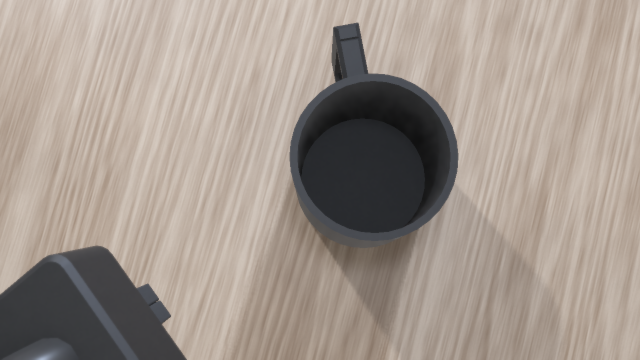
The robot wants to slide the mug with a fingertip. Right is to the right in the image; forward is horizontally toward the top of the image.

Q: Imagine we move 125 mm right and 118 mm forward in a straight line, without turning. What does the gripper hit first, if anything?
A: Nothing
